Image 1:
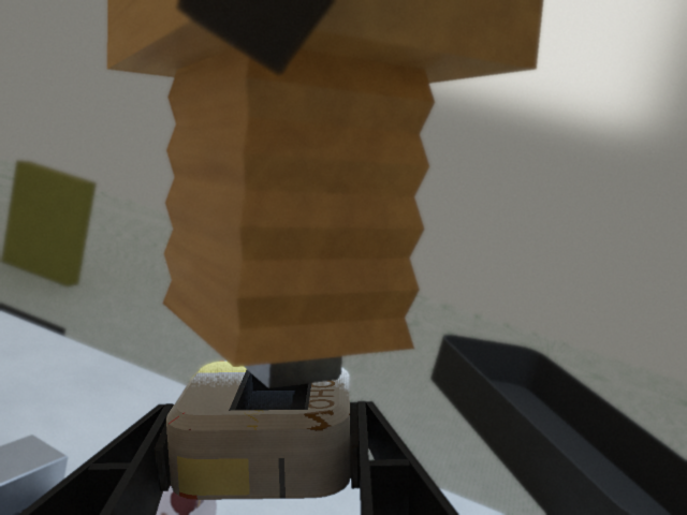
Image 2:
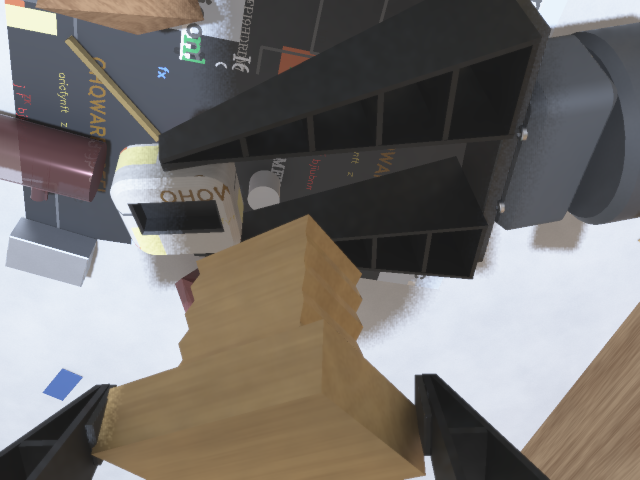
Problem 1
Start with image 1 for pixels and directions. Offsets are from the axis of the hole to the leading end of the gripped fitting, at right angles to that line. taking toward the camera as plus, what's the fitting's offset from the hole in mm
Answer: +33.3 mm
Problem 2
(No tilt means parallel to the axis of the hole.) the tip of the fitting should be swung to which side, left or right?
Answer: right
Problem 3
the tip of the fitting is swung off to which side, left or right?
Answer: left
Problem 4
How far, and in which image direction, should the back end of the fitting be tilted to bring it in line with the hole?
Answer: 4.9° to the left
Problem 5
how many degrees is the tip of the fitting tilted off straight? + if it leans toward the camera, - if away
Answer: +1.7°
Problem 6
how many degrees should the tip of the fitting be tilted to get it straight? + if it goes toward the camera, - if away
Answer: -1.7°
